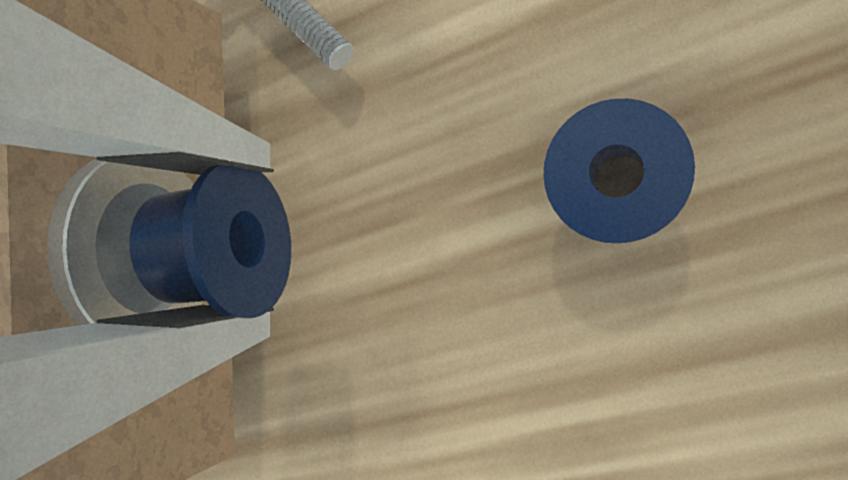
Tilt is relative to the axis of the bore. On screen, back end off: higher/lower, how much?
Higher, 4°

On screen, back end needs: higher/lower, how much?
Lower, 4°

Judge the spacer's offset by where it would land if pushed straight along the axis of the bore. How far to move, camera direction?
5 mm away from the camera.
